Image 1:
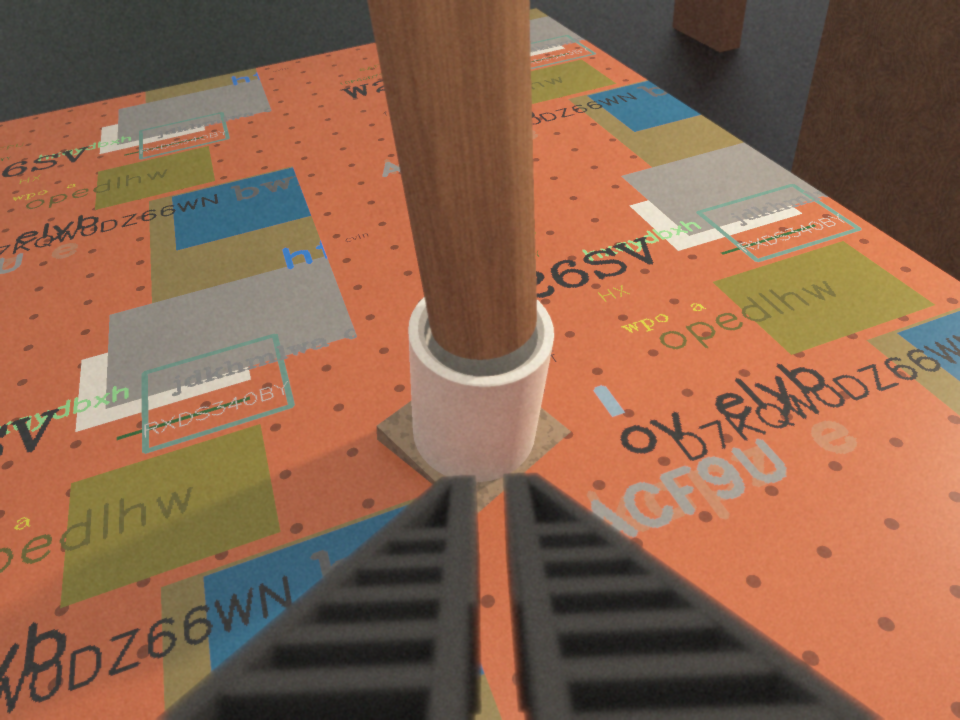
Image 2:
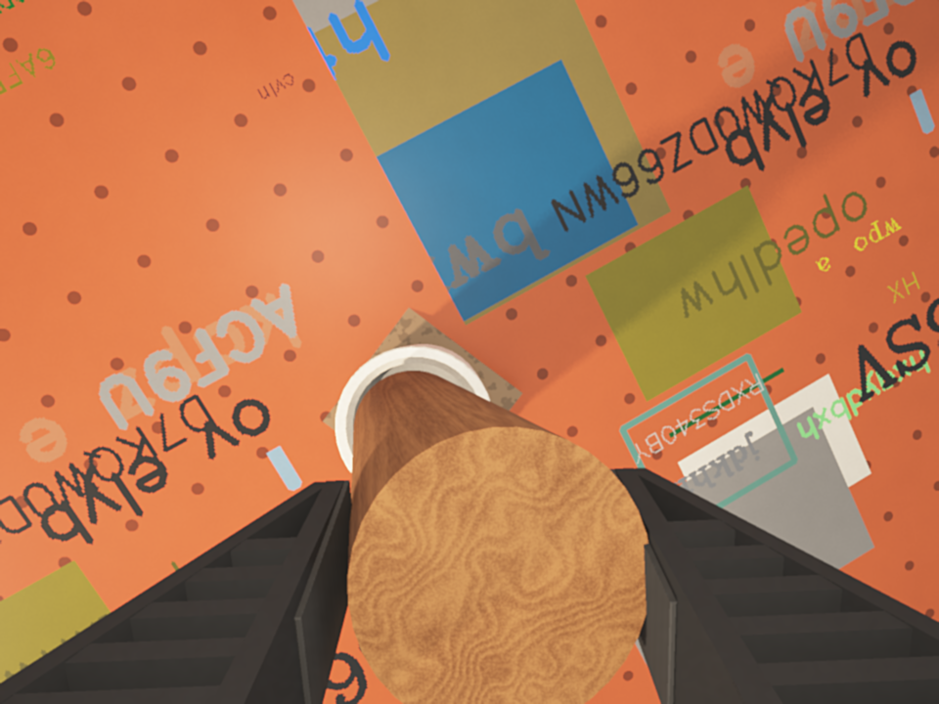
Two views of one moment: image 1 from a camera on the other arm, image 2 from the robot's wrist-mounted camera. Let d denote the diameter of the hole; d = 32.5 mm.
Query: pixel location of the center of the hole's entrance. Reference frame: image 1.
(481, 327)
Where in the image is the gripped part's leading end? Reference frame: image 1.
(483, 319)
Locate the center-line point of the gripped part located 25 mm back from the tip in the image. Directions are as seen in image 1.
(475, 250)
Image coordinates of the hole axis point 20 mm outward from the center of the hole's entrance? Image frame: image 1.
(485, 276)
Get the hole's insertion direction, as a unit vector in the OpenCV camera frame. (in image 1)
[-0.05, 0.64, 0.77]
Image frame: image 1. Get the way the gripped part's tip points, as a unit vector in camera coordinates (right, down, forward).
[0.08, 0.65, 0.75]
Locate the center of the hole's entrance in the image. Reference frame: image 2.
(414, 425)
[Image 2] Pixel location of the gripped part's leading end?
(413, 429)
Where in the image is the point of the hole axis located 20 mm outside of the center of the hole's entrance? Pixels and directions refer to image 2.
(410, 435)
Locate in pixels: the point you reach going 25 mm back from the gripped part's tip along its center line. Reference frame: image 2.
(421, 443)
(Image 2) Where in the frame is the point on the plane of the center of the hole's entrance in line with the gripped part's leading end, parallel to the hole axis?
(413, 427)
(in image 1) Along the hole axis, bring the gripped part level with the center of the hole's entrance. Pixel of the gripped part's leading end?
(482, 326)
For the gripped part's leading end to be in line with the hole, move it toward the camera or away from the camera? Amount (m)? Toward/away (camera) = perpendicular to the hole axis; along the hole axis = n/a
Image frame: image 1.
toward, 0.0005 m
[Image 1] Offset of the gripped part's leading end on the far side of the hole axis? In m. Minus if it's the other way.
0.0005
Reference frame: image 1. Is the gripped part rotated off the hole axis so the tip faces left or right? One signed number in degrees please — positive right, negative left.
7
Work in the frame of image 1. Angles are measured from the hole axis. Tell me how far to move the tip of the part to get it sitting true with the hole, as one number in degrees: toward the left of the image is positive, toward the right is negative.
7°
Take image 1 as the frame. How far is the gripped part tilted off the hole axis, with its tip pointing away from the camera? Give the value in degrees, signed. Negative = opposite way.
-1
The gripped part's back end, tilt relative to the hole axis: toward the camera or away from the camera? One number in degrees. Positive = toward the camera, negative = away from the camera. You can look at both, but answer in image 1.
-1
